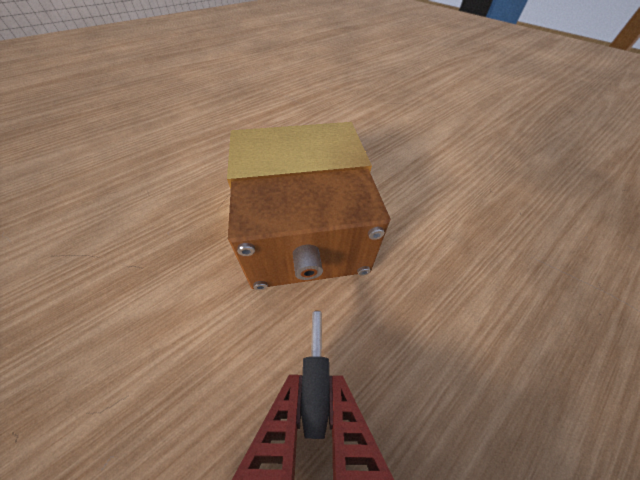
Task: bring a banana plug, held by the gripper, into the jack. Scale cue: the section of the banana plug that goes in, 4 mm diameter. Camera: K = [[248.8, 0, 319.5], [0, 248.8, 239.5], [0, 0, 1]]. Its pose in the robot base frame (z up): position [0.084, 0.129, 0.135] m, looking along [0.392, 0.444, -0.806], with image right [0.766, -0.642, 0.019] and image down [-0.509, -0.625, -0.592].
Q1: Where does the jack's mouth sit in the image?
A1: (309, 273)
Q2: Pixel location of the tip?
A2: (317, 311)
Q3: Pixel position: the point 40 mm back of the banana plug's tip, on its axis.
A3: (314, 436)
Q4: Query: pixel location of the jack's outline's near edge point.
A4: (308, 270)
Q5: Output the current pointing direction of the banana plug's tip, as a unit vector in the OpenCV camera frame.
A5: [0.01, -0.79, 0.61]
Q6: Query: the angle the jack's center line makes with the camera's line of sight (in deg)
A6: 61°
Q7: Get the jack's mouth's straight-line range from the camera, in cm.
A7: 10.0 cm
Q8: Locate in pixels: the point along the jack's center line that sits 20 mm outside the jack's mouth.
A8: (317, 323)
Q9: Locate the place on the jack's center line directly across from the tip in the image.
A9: (313, 300)
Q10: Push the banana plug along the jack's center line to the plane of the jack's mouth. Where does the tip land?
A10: (312, 286)
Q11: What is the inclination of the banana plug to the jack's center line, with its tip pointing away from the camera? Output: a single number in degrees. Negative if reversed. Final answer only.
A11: +2
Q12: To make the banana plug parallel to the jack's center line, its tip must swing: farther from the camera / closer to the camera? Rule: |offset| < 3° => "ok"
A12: ok
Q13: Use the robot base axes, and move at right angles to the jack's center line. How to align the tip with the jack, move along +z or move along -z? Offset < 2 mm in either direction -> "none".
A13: +z
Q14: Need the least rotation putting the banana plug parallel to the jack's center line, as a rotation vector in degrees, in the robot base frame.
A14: [1, -1, 10]
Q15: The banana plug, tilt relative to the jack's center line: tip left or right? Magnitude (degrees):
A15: Right, 10°
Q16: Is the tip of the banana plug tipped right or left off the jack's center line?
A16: Right
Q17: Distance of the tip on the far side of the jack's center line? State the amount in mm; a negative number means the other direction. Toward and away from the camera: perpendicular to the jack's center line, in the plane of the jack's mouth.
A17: +12.0
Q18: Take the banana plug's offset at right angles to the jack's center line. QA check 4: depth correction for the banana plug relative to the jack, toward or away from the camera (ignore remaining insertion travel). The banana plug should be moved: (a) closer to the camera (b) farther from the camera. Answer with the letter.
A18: a
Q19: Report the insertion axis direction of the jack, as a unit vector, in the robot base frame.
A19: [0.51, 0.86, 0.00]
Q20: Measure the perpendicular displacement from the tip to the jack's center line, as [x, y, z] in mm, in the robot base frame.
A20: [-1.2, 0.7, 12.0]
